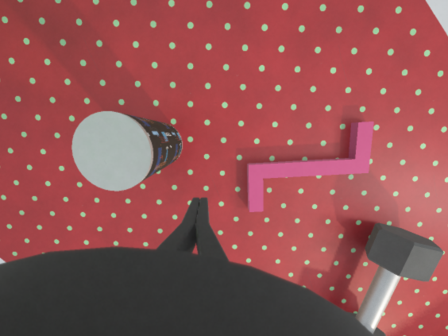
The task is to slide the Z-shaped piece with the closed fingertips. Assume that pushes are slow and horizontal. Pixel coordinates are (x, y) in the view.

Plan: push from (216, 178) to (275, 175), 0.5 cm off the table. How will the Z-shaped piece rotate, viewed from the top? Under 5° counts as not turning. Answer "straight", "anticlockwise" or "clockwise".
straight
